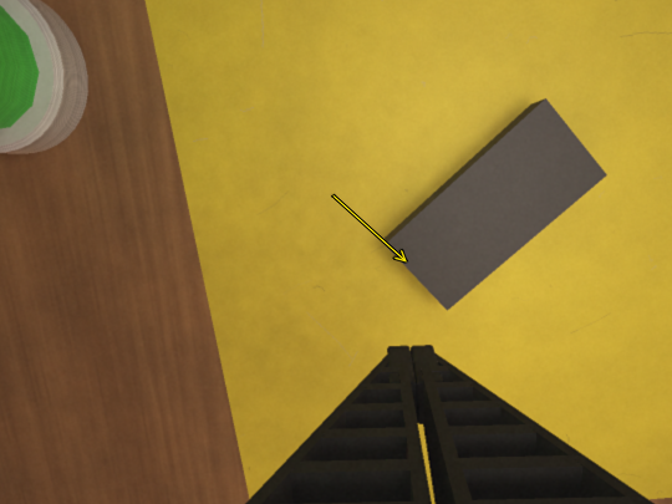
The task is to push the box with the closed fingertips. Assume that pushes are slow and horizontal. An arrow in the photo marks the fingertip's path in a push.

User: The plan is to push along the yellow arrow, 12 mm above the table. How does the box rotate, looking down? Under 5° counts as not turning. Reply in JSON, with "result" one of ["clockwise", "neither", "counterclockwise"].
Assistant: {"result": "counterclockwise"}
